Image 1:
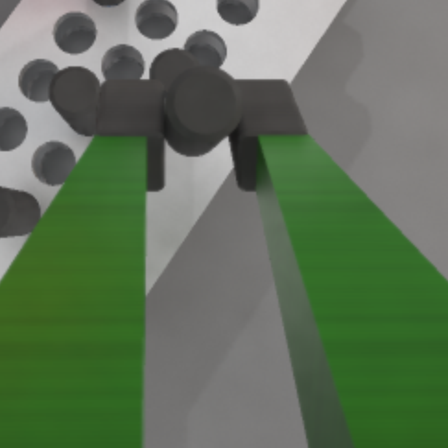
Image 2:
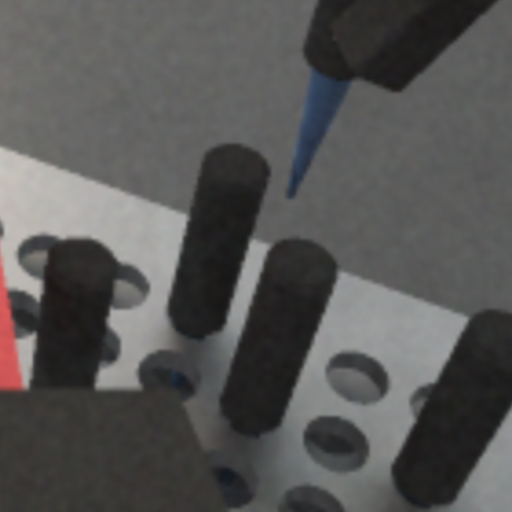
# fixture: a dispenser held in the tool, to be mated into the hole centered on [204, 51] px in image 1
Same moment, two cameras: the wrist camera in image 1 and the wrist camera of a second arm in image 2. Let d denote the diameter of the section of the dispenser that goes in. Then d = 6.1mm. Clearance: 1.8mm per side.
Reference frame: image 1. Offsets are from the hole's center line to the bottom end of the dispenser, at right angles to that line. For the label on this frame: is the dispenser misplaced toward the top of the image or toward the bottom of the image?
Bottom

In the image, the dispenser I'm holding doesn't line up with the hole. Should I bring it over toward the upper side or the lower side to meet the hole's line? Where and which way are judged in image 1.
upper

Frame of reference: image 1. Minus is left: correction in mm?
5 mm

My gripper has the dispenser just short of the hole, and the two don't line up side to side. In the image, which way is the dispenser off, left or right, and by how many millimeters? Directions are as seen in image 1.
Left, 5 mm

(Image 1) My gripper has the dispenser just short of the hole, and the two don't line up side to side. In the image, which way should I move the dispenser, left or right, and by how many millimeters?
Right, 5 mm
